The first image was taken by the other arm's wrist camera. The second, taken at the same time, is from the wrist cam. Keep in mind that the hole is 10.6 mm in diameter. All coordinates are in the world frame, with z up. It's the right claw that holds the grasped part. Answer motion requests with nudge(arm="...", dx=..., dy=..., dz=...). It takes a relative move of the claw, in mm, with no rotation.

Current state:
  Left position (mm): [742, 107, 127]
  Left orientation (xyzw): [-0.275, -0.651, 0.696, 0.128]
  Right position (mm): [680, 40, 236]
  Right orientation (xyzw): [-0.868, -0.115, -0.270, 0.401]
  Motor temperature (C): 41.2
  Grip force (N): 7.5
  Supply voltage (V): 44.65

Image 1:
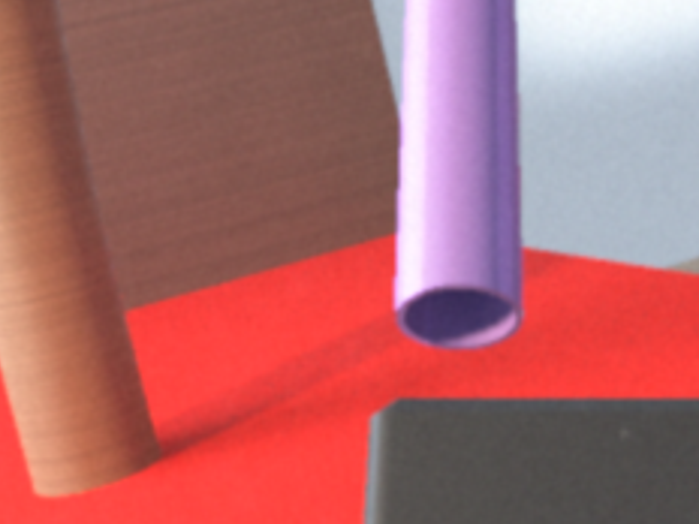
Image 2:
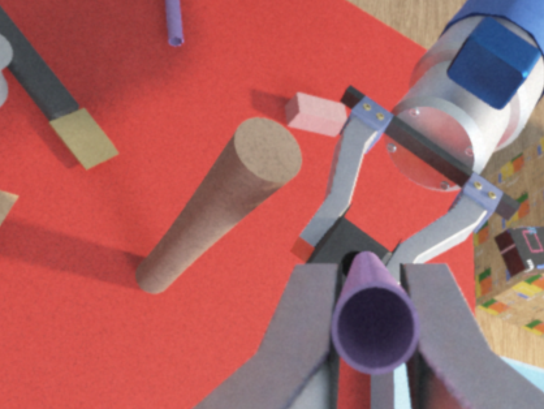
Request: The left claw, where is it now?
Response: [742, 107, 127]
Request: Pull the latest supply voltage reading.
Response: 44.65 V
